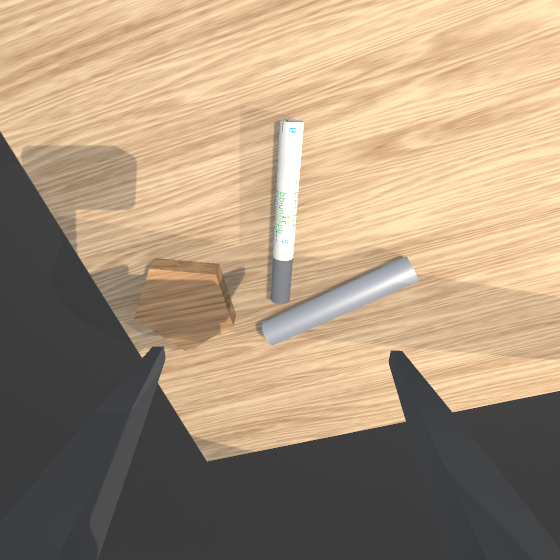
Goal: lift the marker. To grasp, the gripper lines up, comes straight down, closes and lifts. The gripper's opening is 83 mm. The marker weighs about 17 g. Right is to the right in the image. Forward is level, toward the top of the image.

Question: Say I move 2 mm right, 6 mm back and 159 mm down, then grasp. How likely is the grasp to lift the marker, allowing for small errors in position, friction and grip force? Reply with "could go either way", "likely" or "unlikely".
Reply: could go either way

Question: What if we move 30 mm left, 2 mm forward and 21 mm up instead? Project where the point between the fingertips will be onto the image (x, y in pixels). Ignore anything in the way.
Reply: (184, 391)

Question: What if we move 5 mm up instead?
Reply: (277, 363)

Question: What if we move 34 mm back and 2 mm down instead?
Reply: (277, 414)

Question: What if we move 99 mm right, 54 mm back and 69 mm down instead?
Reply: (446, 348)

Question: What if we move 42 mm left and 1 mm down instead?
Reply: (163, 351)

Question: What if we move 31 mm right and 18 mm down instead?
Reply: (352, 324)

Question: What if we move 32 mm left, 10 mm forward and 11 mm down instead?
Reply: (192, 312)

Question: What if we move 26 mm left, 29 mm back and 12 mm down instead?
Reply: (219, 387)
